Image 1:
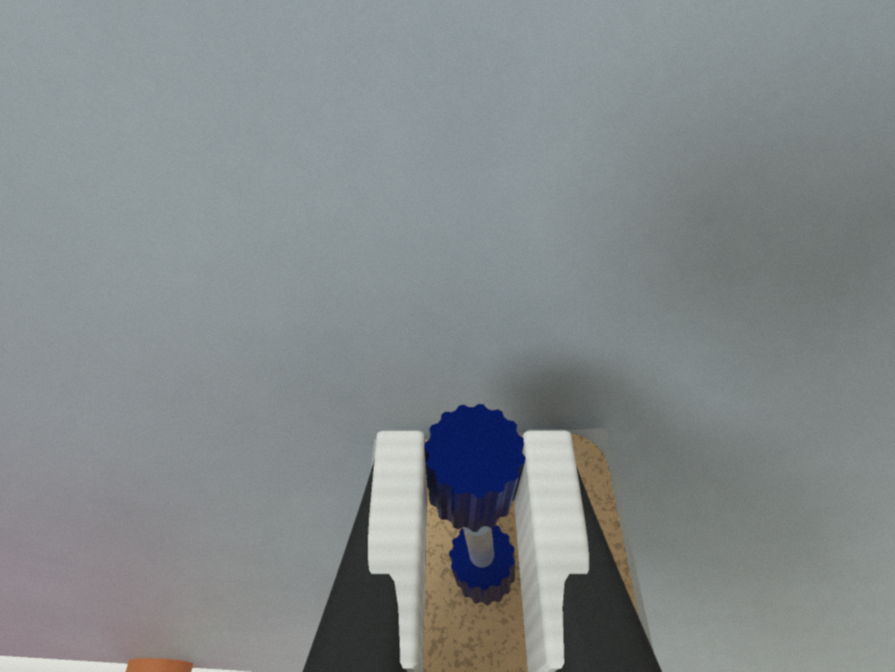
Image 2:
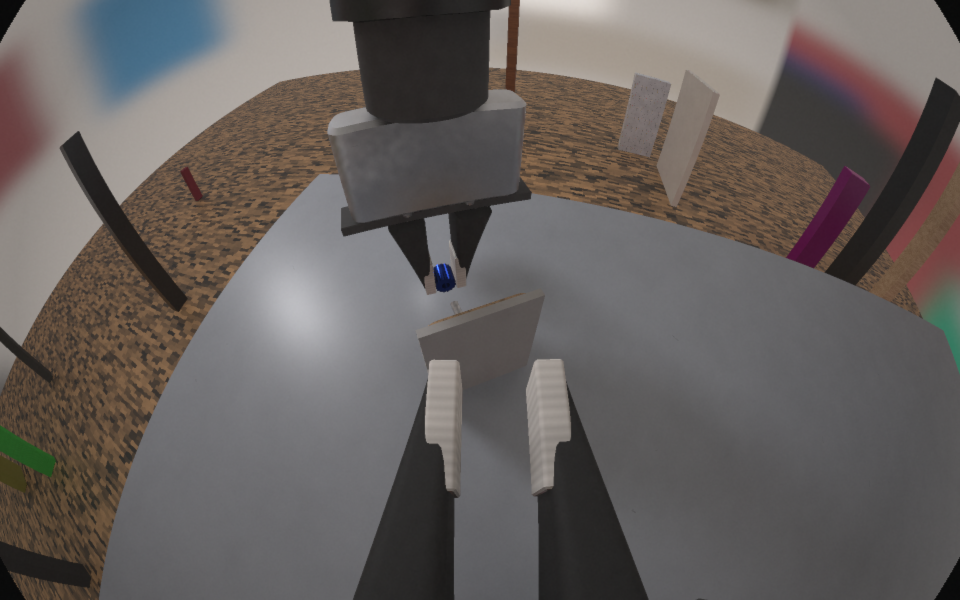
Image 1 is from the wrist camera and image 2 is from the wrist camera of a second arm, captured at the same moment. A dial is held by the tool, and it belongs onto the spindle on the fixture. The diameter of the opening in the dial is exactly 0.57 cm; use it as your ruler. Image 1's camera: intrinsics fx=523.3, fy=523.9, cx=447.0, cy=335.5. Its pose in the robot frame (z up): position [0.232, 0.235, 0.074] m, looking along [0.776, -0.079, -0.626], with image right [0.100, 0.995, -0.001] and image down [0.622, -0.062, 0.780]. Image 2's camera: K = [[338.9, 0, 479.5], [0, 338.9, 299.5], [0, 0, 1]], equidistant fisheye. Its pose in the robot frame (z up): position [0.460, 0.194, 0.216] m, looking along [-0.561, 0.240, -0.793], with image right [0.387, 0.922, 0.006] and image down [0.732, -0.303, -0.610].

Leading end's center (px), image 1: (471, 486)
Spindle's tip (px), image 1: (476, 521)
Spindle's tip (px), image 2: (454, 303)
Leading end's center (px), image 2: (445, 285)
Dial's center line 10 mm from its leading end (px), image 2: (442, 275)
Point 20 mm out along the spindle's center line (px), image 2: (444, 282)
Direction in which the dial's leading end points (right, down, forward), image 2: [0.29, 0.77, -0.57]
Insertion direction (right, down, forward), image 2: [0.39, 0.73, -0.56]
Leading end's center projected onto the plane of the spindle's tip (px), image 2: (454, 303)
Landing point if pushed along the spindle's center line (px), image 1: (476, 521)

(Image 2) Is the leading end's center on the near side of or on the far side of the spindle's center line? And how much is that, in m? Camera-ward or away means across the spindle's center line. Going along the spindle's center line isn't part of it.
0.0000 m

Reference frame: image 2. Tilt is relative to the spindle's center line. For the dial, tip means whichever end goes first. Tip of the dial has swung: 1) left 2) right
1

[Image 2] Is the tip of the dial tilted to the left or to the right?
The tip is tilted to the left.

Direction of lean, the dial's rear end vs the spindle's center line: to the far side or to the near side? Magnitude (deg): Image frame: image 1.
Near side, 1°

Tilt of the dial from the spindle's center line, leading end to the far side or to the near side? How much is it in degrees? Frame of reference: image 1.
Far side, 1°

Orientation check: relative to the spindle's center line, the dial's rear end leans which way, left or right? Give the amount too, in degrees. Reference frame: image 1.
Right, 6°
